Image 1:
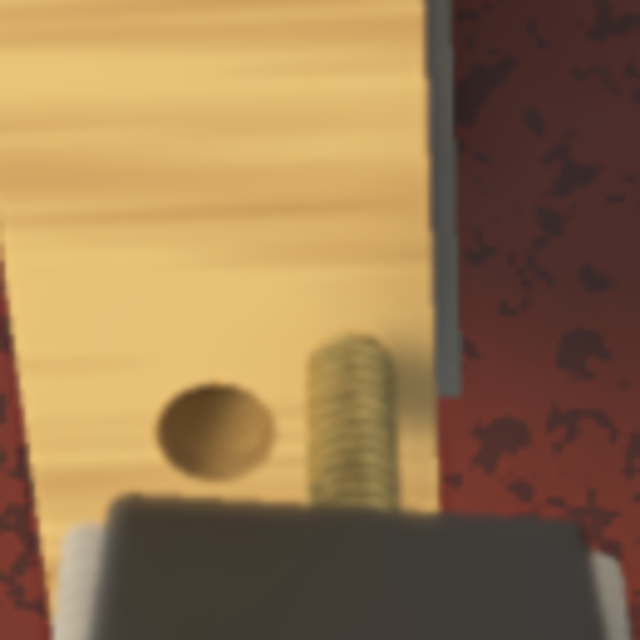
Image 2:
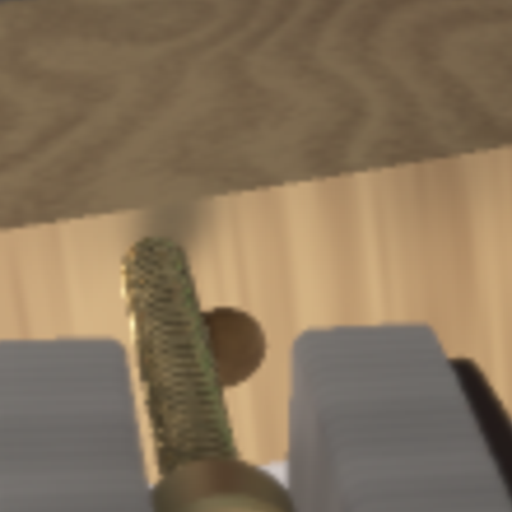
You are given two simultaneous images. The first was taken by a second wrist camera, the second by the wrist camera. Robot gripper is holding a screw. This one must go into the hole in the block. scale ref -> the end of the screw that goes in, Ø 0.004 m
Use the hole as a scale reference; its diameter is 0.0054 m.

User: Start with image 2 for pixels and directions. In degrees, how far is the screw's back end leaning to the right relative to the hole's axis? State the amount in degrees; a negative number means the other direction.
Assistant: 0
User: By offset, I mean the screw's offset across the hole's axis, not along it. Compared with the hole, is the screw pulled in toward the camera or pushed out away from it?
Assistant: Pulled in
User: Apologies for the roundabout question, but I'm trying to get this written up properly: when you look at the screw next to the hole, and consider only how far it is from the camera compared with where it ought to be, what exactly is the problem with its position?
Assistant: It's too close to the camera
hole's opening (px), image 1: [216, 433]
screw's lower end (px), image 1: [349, 367]
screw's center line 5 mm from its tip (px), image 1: [351, 436]
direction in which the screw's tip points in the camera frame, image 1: [-0.01, -0.67, 0.74]
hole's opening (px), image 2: [221, 348]
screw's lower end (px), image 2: [154, 266]
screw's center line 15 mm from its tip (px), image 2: [181, 387]
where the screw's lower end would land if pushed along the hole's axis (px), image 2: [154, 265]
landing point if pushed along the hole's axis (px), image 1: [349, 365]
